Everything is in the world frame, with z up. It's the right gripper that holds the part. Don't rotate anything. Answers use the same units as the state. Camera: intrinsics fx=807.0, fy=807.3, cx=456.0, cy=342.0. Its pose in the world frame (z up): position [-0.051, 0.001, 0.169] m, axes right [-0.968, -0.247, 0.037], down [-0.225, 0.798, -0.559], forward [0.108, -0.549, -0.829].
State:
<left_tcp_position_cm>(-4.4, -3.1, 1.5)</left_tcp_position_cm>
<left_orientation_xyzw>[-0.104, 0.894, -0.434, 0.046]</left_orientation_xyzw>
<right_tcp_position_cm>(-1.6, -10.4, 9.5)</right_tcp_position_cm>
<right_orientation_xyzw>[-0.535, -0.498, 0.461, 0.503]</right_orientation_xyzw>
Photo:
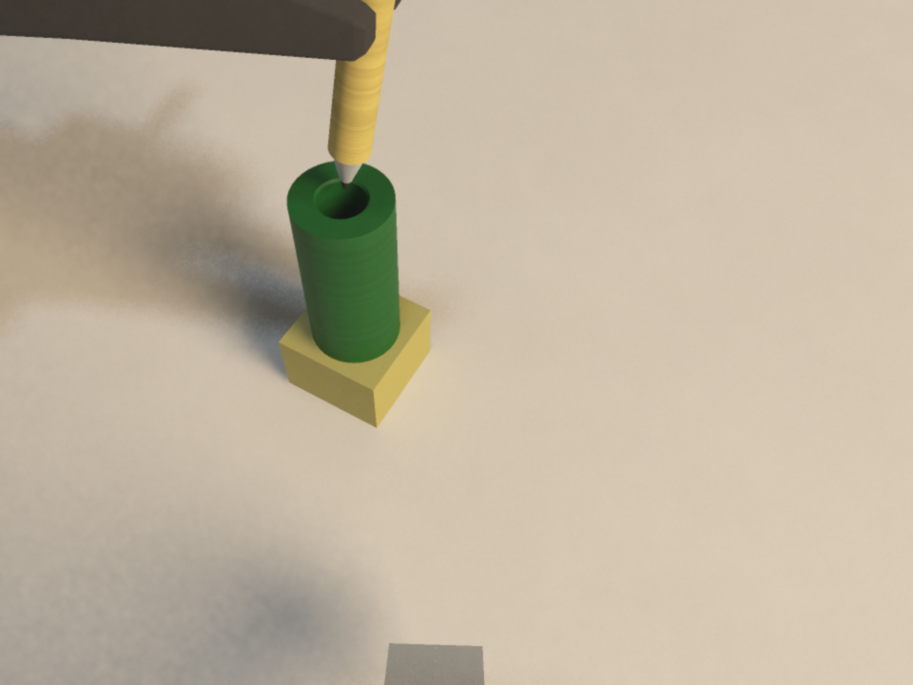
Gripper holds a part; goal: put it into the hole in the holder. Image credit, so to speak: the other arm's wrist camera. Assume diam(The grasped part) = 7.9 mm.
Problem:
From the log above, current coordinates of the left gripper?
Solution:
(-4.4, -3.1, 1.5)

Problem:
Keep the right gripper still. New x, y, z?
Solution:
(-1.6, -10.4, 9.5)

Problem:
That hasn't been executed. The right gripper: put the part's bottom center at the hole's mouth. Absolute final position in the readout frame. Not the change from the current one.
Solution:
(-1.5, -10.3, 9.3)
